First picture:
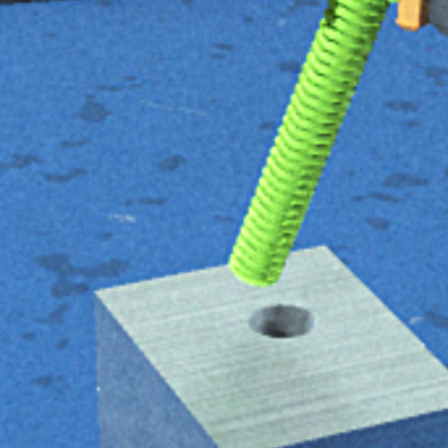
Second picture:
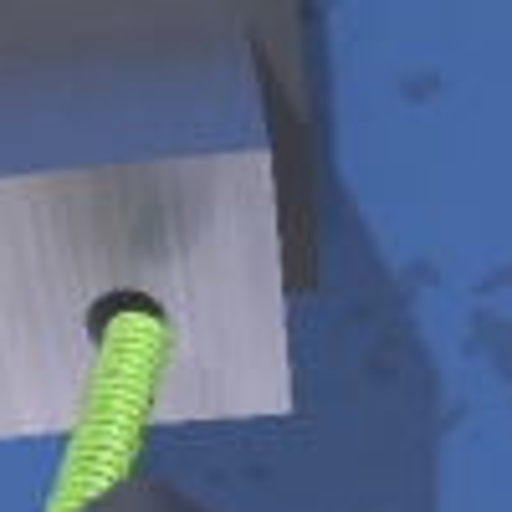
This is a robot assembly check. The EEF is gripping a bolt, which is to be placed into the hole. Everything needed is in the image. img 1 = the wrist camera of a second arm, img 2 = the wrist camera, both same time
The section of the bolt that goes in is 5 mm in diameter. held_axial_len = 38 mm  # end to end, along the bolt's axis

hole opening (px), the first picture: (282, 321)
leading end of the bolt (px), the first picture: (253, 270)
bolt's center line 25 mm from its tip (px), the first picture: (343, 42)
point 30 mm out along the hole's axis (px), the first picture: (287, 10)
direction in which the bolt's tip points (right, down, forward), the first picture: [-0.32, 0.67, 0.67]
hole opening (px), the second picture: (126, 323)
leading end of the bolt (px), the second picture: (140, 333)
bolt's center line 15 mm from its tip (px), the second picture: (89, 493)
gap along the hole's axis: 5.1 mm
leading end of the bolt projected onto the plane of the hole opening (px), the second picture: (139, 296)
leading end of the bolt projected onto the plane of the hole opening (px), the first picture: (253, 319)

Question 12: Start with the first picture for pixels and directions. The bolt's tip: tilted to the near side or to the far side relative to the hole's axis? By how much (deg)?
far side, 9 degrees

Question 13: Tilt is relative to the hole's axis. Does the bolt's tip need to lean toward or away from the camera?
It needs to lean toward the camera.

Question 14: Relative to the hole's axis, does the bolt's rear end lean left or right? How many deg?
right, 17 degrees

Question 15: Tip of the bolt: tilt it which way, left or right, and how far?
17° to the right

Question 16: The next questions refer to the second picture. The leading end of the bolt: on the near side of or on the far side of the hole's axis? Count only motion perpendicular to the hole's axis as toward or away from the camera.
near side

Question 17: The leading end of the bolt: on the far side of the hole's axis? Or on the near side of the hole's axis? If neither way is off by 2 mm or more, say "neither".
near side
